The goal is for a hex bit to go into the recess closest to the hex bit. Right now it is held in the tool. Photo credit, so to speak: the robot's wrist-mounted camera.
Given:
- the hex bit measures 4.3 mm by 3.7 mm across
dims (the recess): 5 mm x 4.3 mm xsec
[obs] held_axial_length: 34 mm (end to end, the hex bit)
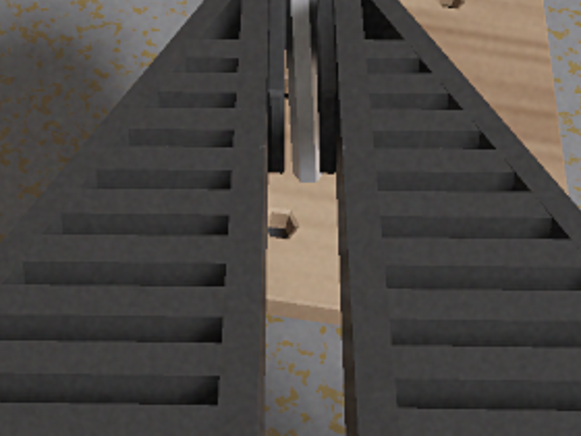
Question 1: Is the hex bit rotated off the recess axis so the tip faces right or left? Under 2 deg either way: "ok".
right
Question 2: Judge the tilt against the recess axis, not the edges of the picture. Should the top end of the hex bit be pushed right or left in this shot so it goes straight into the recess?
Right.
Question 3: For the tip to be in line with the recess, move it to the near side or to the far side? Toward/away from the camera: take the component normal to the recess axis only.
far side
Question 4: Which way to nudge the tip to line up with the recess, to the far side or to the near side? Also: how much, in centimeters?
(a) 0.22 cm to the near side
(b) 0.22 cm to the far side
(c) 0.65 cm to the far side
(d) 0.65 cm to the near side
c
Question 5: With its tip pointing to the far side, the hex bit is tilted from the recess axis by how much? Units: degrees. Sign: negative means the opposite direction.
-5
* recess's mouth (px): (279, 223)
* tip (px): (308, 173)
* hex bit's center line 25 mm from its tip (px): (301, 30)
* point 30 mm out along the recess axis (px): (309, 89)
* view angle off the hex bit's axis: 44 deg
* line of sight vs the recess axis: 36 deg
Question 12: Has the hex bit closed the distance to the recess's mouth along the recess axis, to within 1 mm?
no
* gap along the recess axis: 2.09 cm
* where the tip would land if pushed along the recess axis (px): (287, 264)
